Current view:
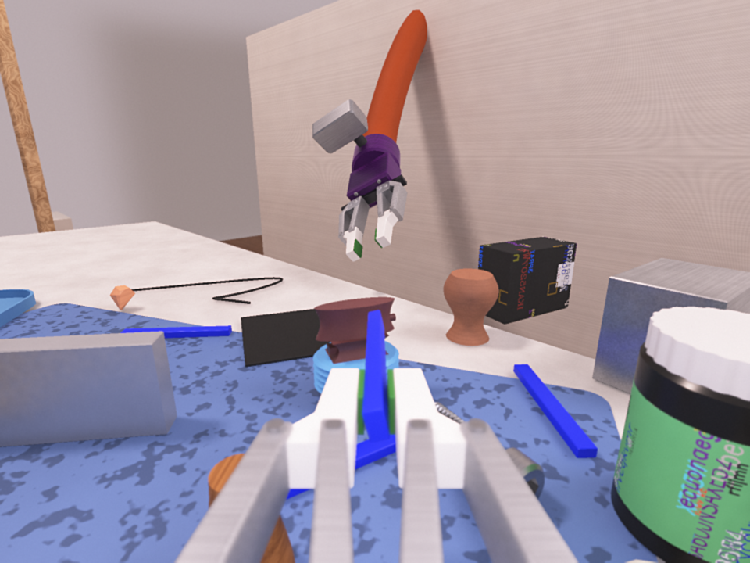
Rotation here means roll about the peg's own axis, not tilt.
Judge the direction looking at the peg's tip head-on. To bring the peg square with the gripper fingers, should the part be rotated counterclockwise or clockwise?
Counterclockwise

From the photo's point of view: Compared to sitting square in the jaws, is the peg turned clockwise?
No

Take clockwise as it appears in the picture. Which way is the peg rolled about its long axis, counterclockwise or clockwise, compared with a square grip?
Counterclockwise

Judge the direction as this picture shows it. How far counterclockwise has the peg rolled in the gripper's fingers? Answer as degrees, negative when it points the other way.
12.9
